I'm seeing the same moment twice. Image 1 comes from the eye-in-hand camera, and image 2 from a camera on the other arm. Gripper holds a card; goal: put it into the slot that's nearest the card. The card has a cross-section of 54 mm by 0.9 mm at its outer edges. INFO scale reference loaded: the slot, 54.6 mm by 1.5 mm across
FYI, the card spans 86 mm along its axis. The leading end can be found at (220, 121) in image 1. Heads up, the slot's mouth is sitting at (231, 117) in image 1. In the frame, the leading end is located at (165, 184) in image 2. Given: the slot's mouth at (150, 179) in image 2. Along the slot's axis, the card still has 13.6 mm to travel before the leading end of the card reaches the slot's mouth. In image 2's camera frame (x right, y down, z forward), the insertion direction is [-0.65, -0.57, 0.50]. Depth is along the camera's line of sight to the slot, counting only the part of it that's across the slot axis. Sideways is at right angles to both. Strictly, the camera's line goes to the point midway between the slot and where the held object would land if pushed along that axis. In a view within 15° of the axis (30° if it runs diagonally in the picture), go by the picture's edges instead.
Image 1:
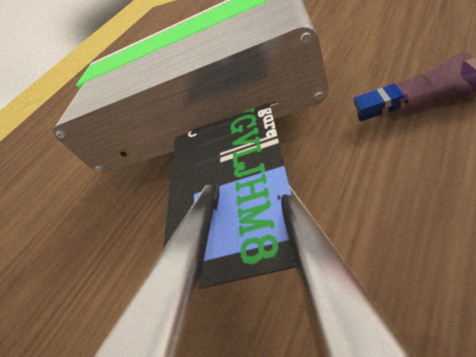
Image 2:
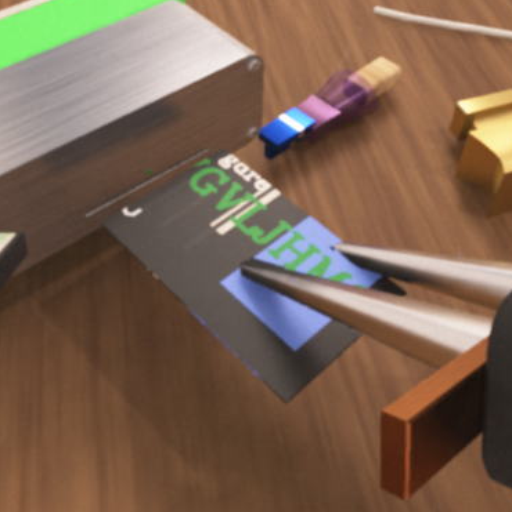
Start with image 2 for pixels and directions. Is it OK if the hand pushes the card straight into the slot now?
No. Tilt the card's rear end 4 deg toward the viewer, pivoting on its leading end. Shift the card 2 mm toward the bottom of the picture and 9 mm away from the viewer. Then guide it straight in.

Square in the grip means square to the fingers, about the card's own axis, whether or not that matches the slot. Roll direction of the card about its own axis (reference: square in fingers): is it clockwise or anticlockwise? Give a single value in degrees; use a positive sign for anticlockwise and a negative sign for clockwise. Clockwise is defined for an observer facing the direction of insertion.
20

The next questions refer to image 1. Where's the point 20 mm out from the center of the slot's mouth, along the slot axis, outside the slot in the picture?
(231, 140)

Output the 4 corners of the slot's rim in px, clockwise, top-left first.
(190, 130), (275, 101), (276, 103), (191, 132)

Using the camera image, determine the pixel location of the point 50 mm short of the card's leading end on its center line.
(224, 196)

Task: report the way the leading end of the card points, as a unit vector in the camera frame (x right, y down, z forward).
[-0.07, -0.76, 0.65]

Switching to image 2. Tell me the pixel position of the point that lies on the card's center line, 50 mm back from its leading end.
(265, 270)

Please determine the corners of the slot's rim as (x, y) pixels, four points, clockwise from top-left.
(88, 211), (206, 147), (207, 149), (88, 214)

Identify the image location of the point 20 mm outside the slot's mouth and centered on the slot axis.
(182, 209)

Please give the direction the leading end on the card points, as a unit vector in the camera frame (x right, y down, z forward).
[-0.69, -0.57, 0.44]

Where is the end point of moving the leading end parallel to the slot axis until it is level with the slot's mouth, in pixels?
(143, 163)

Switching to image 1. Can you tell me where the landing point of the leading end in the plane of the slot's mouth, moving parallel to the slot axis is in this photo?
(221, 105)

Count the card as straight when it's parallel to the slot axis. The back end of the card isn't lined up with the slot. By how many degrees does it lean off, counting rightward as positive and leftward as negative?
+4°
